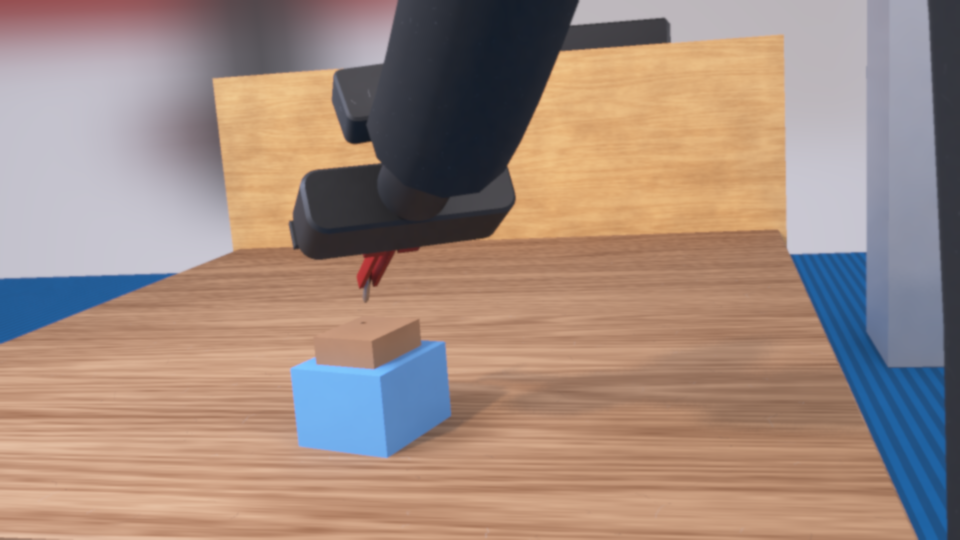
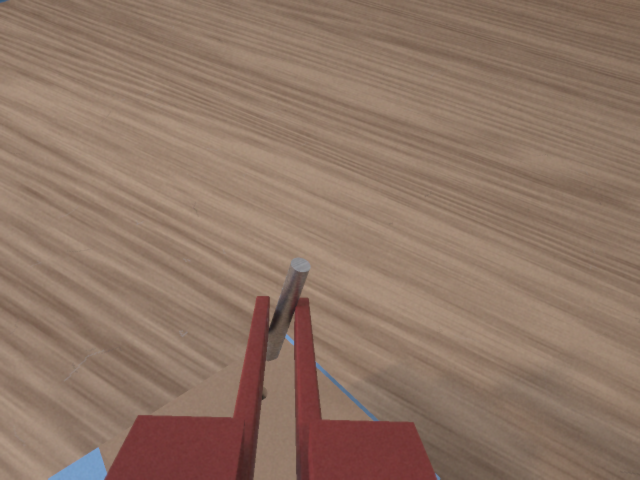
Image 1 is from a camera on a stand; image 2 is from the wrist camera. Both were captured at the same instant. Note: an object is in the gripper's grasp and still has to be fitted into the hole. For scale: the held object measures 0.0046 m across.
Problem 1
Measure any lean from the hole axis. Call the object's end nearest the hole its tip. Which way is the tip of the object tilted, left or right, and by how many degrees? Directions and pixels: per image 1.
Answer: Left, 11 degrees
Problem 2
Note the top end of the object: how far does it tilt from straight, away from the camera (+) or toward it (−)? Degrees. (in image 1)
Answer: 2°
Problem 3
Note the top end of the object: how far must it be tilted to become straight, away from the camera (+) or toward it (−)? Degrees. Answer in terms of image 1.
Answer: -2°
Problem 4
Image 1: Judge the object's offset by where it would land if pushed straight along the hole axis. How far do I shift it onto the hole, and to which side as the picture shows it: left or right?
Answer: 2.0 mm to the left
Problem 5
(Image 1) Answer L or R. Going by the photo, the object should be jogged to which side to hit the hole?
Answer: L
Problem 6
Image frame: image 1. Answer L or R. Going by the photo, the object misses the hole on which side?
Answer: R
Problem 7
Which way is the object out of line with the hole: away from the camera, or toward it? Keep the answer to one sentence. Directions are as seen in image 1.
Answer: It is out of line away from the camera.
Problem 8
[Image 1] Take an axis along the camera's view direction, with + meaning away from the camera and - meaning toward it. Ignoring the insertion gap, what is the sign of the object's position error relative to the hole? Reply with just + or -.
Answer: +
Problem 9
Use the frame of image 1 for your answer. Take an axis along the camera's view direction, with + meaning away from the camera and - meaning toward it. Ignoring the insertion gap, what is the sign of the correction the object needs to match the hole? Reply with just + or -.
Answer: -
